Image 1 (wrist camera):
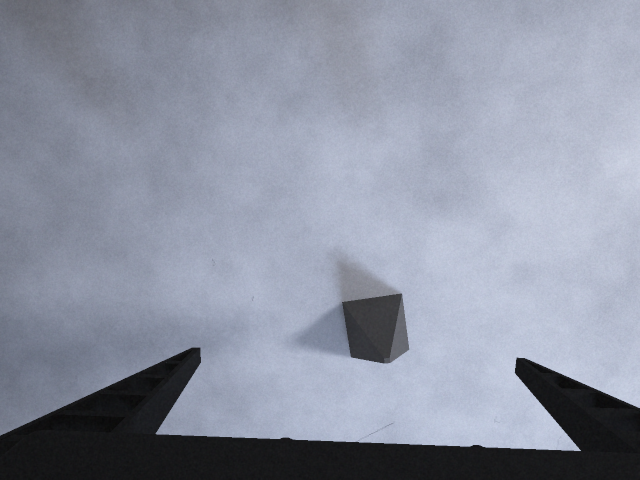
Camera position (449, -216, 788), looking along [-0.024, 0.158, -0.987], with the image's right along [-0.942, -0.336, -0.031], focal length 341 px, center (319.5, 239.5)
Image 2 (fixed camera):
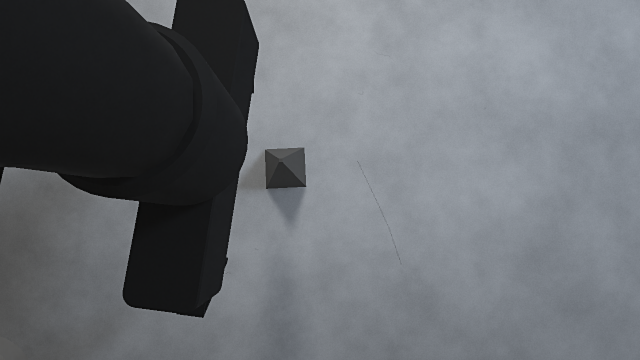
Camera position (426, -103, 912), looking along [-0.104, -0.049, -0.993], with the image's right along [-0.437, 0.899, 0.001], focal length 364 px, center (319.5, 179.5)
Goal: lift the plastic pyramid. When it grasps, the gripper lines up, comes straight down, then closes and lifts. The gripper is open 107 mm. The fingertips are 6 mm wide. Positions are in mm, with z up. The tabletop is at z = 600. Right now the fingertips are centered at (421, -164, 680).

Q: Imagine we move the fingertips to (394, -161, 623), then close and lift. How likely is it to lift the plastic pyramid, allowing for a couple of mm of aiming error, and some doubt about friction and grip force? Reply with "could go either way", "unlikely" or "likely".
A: could go either way

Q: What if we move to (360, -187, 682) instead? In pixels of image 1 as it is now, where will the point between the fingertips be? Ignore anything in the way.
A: (554, 362)

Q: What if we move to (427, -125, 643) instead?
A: (309, 388)
